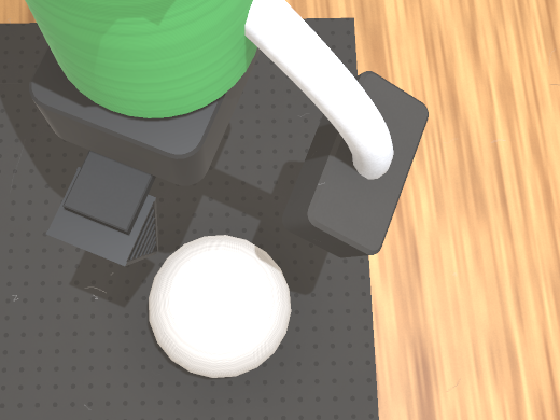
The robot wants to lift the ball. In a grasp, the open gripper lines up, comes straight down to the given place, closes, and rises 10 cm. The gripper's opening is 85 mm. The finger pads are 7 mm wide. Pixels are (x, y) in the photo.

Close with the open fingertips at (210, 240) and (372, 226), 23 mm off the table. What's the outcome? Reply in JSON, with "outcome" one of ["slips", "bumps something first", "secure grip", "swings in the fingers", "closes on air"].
{"outcome": "bumps something first"}
